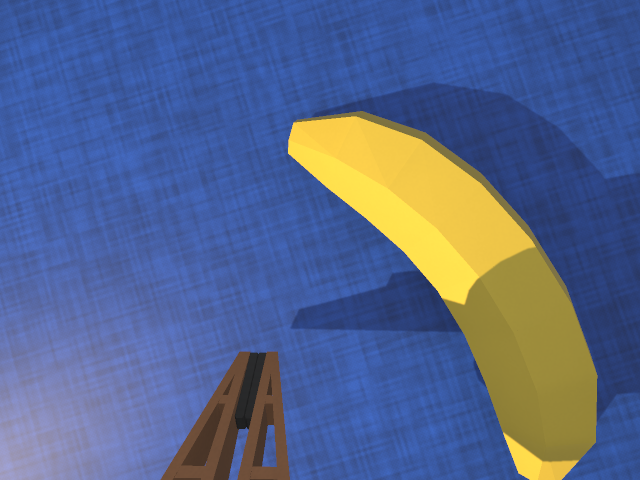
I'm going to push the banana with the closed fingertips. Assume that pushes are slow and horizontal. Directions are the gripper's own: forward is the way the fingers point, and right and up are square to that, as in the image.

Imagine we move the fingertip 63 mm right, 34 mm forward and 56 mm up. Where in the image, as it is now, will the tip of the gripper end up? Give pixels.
(456, 151)

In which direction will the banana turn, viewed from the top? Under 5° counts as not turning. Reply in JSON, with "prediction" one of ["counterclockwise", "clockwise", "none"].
{"prediction": "clockwise"}

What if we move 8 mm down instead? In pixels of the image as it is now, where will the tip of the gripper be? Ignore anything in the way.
(261, 375)

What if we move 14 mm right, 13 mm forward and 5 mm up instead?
(306, 318)
